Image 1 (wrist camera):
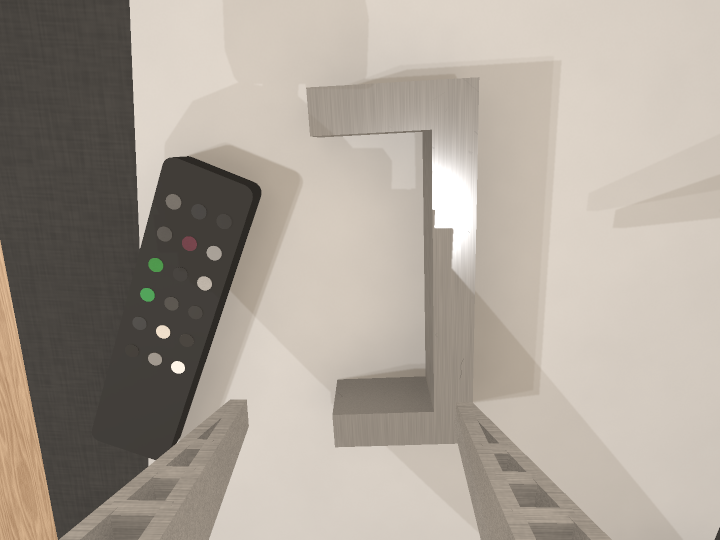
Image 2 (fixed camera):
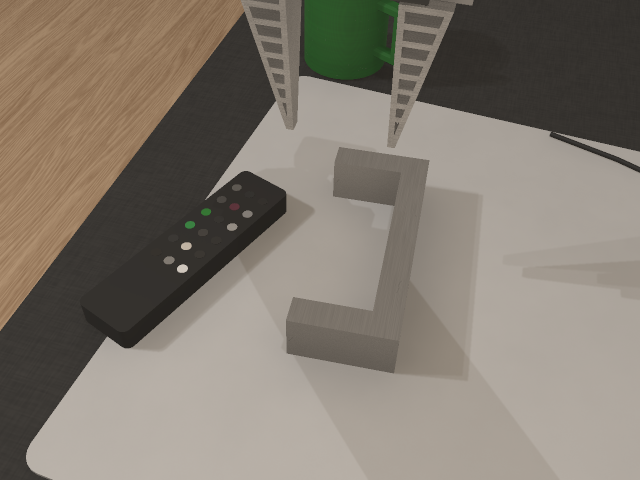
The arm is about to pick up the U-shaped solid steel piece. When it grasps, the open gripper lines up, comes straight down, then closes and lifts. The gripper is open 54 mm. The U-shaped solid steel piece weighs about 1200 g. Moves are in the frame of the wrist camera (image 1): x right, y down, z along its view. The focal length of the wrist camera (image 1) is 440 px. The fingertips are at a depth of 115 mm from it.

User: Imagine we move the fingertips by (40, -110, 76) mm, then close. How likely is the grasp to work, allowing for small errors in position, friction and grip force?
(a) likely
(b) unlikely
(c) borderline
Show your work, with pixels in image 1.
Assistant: Open fingertips: (384, 103) and (509, 102)
Their height above the table: 11 mm
Way in: a finger hits the U-shaped solid steel piece at (374, 87).
Answer: b

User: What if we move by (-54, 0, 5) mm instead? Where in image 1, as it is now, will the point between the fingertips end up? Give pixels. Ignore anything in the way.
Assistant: (154, 408)

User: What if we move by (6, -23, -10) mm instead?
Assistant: (376, 331)

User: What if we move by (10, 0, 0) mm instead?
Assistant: (389, 414)

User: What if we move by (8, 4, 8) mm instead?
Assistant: (379, 419)

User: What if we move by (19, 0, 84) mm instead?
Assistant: (396, 353)

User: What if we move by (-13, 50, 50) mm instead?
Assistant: (319, 505)

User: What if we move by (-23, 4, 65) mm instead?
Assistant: (298, 372)
